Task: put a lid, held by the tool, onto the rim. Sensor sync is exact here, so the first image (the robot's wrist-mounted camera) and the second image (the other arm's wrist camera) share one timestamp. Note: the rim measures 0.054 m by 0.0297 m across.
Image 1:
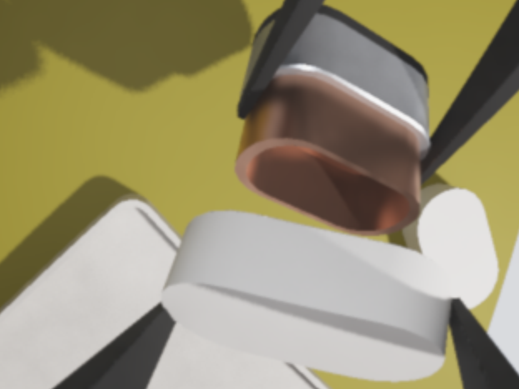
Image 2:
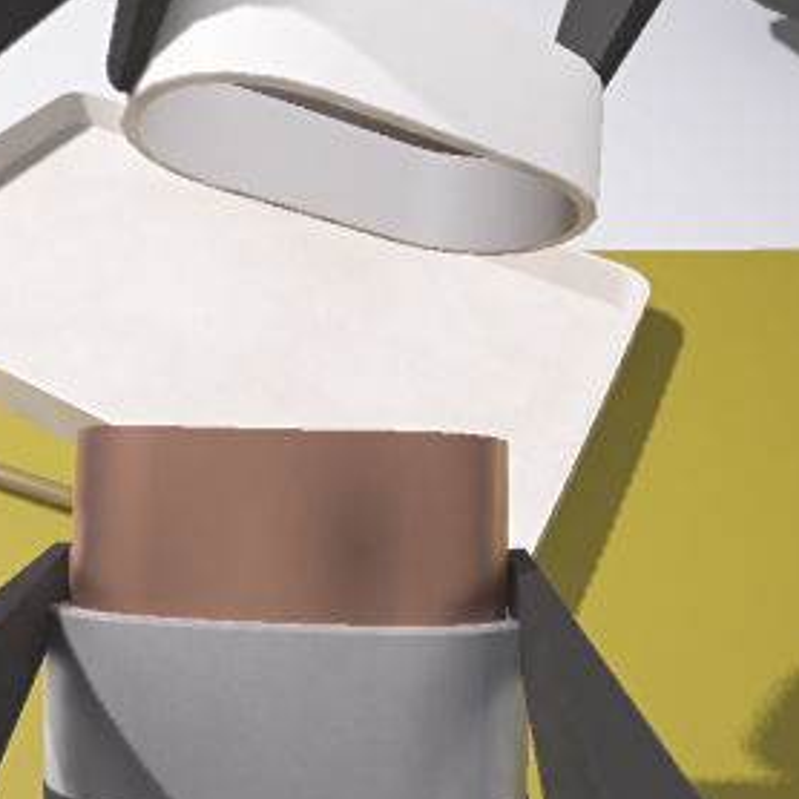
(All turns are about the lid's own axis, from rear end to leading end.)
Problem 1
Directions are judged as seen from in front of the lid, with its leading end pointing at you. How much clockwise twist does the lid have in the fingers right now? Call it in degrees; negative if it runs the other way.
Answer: -9

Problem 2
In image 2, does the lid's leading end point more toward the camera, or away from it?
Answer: Toward

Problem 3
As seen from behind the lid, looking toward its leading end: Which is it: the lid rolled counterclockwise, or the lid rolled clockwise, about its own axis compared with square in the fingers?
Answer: Clockwise

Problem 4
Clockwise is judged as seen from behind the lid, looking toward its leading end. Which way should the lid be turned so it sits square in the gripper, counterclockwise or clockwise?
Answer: Counterclockwise
